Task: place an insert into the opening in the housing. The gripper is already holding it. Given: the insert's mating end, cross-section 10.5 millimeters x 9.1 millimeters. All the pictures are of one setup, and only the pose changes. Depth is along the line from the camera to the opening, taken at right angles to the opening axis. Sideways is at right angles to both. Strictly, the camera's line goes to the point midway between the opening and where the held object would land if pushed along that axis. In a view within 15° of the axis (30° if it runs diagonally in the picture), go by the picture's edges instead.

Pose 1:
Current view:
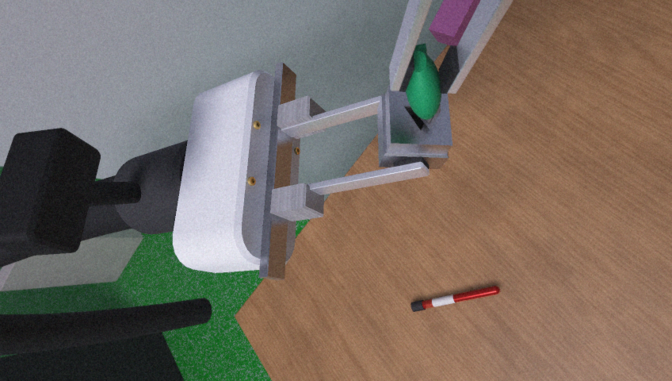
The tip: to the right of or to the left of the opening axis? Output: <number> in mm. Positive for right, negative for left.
4.7

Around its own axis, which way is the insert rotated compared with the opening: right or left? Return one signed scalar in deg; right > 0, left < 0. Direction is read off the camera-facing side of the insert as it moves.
0

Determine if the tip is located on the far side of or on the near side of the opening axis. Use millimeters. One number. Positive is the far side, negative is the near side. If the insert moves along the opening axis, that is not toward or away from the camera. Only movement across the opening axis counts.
-1.3

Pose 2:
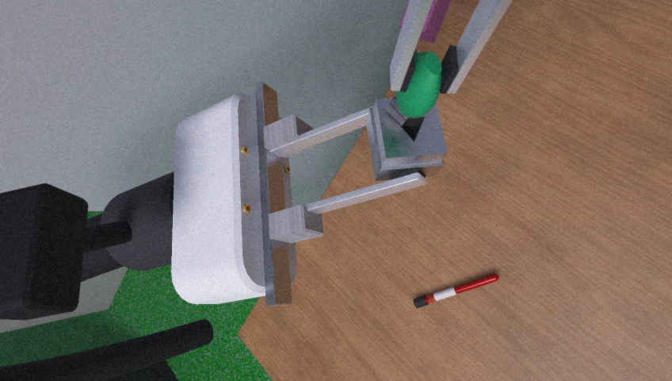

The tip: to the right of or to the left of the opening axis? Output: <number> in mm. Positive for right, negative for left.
-7.3

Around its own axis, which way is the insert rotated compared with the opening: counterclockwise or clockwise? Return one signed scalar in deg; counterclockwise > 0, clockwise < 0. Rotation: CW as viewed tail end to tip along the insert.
6

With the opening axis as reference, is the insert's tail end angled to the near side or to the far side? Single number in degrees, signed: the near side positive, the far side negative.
0

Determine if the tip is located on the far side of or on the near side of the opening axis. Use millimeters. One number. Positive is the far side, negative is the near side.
2.2

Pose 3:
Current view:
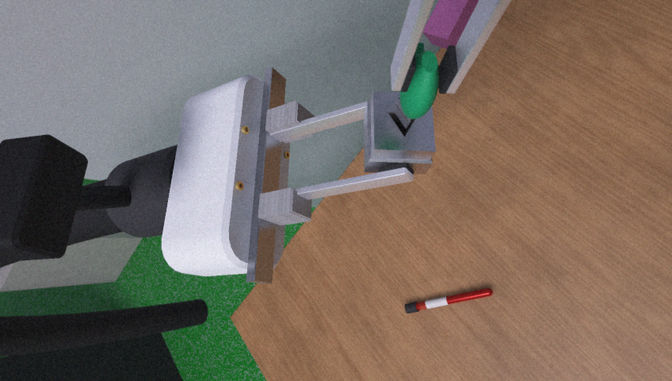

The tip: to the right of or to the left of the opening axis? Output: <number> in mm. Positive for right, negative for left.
0.0

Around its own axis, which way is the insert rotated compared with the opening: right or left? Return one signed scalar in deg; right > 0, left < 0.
0

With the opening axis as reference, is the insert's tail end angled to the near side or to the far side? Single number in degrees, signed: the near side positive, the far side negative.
0

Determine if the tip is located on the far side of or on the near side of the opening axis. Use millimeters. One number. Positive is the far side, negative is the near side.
0.0

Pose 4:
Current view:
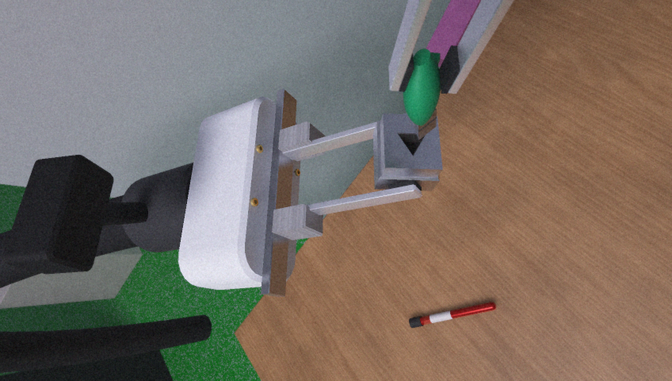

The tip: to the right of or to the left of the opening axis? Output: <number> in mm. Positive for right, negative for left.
2.0

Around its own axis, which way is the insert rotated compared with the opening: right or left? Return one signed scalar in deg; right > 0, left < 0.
-20

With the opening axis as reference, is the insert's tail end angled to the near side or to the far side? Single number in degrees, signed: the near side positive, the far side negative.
-5

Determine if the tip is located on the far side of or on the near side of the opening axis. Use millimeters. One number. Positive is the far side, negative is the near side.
-3.8

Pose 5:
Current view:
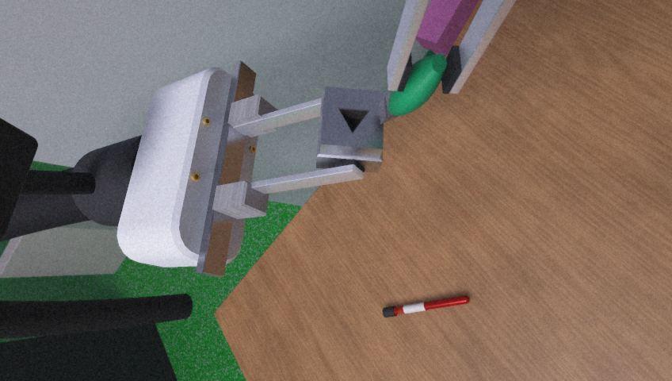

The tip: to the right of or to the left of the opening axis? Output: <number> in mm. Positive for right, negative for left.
13.5

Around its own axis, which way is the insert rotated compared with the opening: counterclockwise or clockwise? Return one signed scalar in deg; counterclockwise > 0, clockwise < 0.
-24

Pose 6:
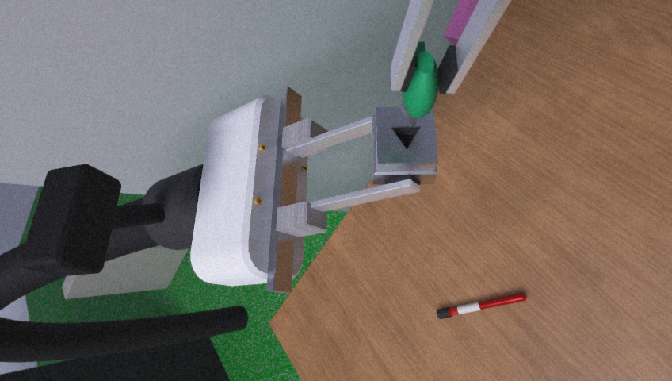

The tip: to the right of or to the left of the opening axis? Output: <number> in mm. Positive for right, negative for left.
0.8

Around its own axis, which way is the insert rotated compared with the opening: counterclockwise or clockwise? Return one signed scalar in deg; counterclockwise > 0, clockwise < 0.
0

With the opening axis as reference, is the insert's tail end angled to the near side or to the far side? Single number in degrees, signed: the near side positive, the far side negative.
2

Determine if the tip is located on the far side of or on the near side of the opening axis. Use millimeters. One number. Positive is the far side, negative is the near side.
4.0
